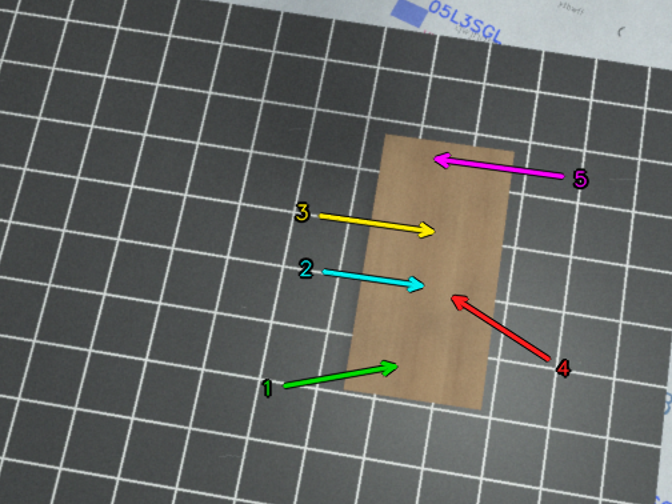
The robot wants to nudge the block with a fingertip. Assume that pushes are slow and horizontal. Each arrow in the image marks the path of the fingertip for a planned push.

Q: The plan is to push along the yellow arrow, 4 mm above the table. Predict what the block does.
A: It slides, and turns clockwise by about 30° (seen from above).
